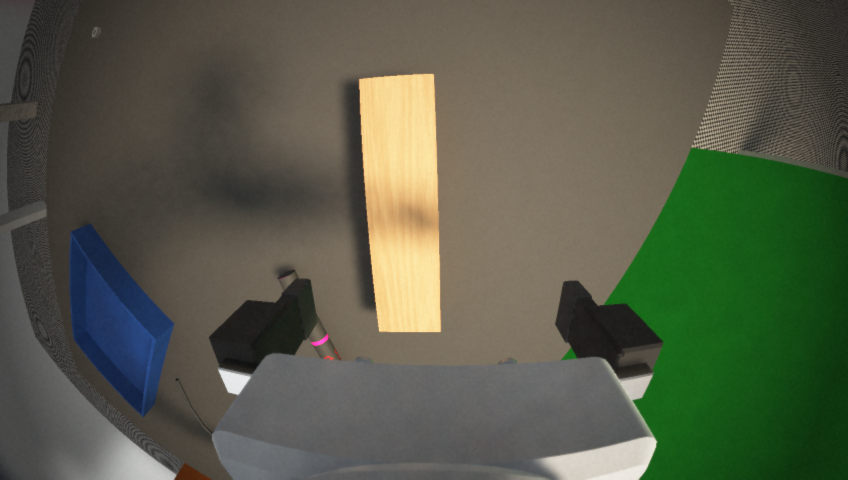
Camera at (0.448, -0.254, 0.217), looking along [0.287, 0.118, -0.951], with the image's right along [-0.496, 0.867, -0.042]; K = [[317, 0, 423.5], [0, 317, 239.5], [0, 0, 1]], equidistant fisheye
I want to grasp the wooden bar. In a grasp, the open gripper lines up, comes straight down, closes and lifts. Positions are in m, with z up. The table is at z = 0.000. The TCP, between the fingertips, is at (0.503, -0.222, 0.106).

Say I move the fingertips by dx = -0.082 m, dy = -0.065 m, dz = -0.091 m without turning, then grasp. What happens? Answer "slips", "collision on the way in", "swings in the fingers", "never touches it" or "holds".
holds

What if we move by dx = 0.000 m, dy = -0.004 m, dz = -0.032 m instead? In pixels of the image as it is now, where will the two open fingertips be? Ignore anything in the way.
(330, 268) and (532, 270)

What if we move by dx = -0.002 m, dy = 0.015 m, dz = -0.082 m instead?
(379, 249) and (535, 250)

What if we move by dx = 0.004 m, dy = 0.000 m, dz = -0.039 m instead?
(337, 272) and (529, 274)

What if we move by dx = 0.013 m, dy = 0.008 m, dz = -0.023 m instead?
(335, 307) and (540, 308)
